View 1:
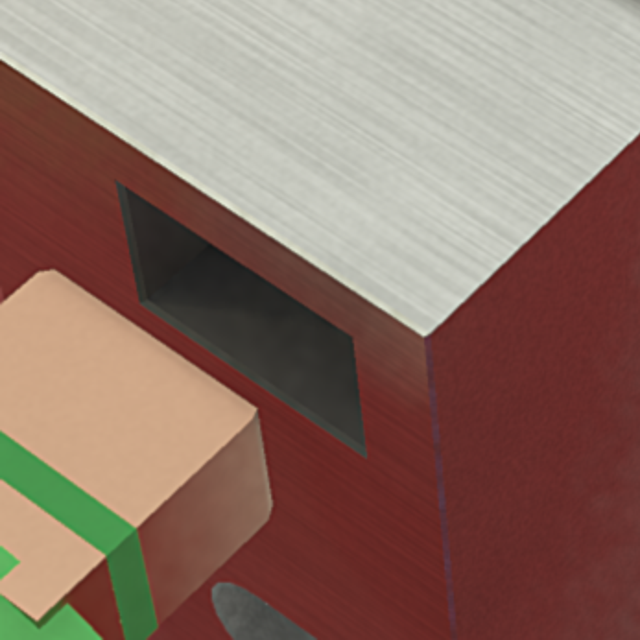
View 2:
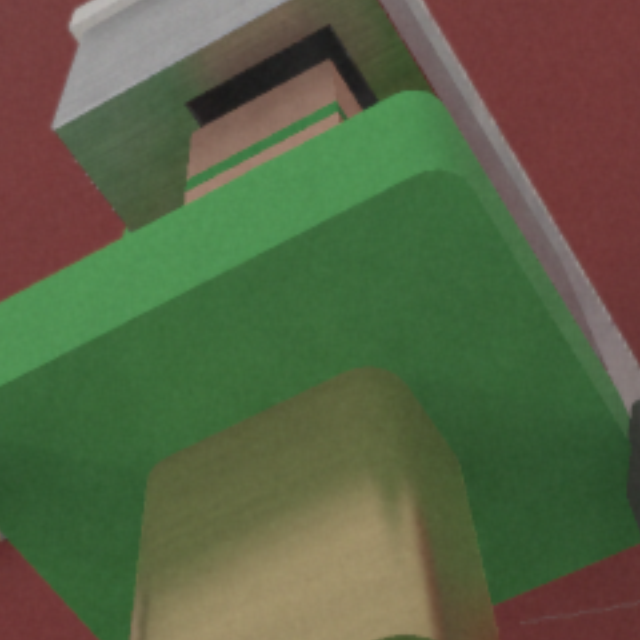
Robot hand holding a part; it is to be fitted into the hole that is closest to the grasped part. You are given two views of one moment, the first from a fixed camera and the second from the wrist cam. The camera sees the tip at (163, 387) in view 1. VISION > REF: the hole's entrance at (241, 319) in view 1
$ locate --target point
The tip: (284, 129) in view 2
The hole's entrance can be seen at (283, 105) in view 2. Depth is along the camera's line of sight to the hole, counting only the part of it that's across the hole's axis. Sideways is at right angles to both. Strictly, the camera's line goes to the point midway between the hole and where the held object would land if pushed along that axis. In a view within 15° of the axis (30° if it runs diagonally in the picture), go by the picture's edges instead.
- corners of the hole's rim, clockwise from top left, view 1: (120, 186), (348, 337), (362, 452), (143, 303)
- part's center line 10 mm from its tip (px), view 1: (78, 464)
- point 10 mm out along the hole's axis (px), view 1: (160, 394)
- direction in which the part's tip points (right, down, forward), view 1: [0.61, -0.59, 0.53]
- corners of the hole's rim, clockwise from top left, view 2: (188, 104), (328, 27), (379, 107), (241, 179)
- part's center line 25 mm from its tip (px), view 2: (289, 220)
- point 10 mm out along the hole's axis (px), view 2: (285, 135)
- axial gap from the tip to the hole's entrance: 9.7 mm
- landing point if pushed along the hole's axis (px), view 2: (282, 100)
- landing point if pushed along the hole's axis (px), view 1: (243, 315)
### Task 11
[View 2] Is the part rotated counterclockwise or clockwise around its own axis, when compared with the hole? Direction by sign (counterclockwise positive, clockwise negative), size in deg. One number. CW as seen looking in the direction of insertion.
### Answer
0
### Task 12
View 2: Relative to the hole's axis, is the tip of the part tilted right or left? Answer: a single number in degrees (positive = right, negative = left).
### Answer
0
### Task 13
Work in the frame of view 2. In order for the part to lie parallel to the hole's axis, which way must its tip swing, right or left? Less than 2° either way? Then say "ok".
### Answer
ok
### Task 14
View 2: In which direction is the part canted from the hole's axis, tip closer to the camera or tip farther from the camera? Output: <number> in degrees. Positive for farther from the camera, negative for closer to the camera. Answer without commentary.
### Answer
0
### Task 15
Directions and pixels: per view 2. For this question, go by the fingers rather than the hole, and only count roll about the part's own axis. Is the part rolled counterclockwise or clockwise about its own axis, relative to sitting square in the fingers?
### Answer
counterclockwise
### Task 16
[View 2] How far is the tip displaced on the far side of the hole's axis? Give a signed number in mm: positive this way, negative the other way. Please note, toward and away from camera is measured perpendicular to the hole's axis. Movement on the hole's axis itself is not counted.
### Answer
-0.9
